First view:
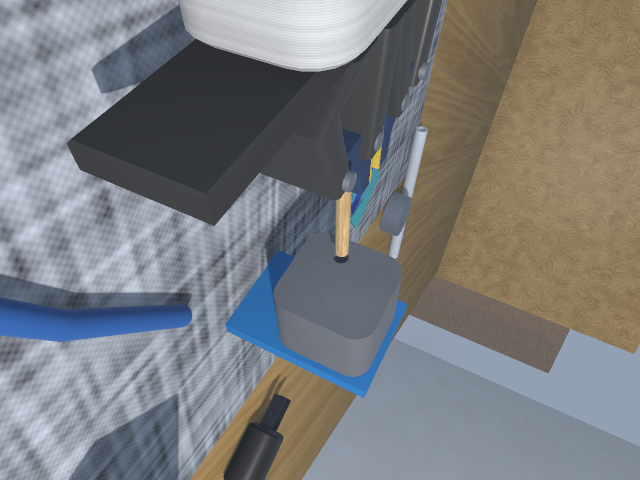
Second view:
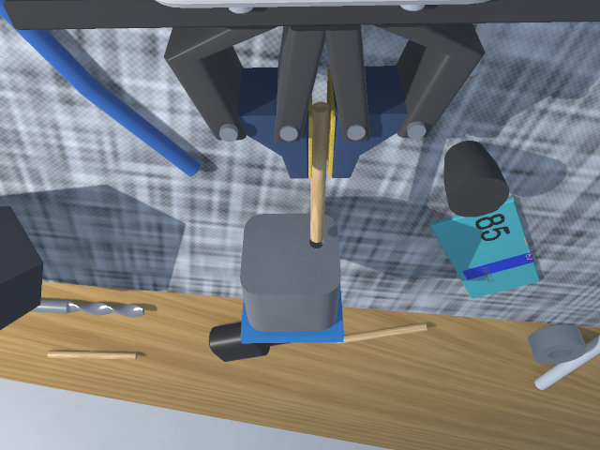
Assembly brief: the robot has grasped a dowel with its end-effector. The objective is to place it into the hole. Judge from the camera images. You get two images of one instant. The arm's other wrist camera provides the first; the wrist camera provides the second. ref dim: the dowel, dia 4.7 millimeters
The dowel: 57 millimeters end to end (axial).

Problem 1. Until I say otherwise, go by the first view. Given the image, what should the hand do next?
It's lined up and straight, so slide it straight in.
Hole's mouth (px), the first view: (341, 257)
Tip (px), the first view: (341, 251)
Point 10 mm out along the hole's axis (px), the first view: (341, 238)
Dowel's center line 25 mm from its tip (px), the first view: (343, 200)
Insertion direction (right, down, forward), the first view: [0.01, 0.63, 0.78]
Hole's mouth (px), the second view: (316, 242)
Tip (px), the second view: (316, 237)
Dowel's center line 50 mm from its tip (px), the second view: (319, 129)
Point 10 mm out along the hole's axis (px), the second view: (317, 225)
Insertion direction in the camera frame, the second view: [0.01, 0.63, 0.78]
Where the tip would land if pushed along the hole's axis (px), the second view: (316, 242)
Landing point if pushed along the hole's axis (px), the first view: (341, 257)
